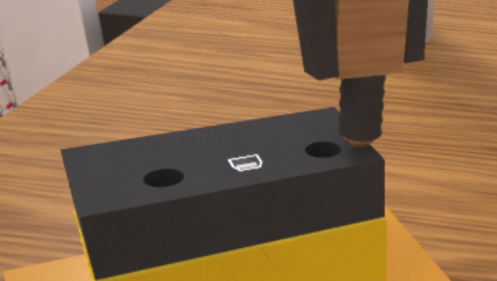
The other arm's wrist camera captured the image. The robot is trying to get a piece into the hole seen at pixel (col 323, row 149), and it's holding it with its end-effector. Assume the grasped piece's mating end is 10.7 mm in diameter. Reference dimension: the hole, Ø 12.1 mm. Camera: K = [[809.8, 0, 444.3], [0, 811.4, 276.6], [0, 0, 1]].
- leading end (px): [359, 145]
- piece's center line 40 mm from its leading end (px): [365, 29]
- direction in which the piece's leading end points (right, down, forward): [-0.11, 0.80, 0.60]
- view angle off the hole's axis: 64°
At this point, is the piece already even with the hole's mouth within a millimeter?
yes
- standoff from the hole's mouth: 0.3 mm
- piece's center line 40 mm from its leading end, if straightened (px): [357, 27]
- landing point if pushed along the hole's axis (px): [359, 146]
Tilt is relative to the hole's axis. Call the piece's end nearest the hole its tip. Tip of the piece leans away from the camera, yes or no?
Yes
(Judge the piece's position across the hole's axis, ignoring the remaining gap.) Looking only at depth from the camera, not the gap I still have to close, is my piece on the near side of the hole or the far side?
It's on the far side.
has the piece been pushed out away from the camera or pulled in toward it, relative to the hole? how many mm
pushed out away from the camera, 2.2 mm
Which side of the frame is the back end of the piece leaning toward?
Right
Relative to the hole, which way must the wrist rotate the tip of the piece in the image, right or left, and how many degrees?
Right, 3 degrees
